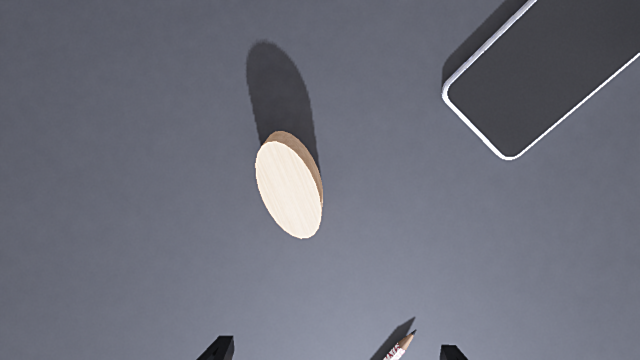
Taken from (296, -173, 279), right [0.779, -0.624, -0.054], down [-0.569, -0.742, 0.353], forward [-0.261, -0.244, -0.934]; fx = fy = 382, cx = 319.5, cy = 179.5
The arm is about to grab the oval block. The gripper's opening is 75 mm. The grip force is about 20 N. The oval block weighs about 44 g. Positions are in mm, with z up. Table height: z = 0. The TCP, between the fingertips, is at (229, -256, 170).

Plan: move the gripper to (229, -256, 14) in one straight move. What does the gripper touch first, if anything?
The oval block

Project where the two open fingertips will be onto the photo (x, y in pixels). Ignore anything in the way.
(289, 186) and (389, 188)
